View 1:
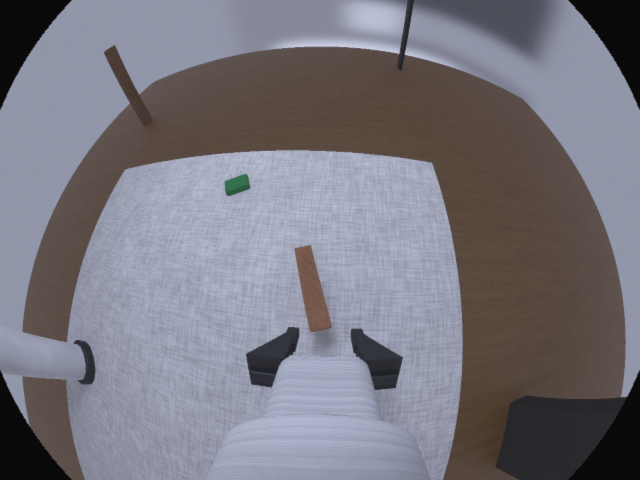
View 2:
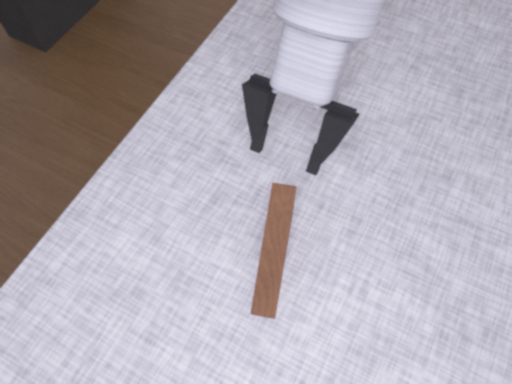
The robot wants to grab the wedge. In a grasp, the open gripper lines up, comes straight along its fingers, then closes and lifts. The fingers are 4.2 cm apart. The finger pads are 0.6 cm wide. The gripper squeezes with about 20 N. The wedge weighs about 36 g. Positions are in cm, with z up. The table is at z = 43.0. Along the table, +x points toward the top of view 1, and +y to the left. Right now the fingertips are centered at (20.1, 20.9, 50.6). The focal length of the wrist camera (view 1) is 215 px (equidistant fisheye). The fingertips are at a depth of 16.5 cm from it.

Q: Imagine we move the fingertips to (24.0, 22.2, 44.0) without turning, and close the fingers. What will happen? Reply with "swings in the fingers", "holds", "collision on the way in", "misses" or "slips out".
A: holds

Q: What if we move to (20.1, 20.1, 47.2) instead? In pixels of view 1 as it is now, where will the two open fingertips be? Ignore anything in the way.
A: (311, 332) and (354, 333)

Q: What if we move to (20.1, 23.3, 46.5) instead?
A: (280, 331) and (321, 334)
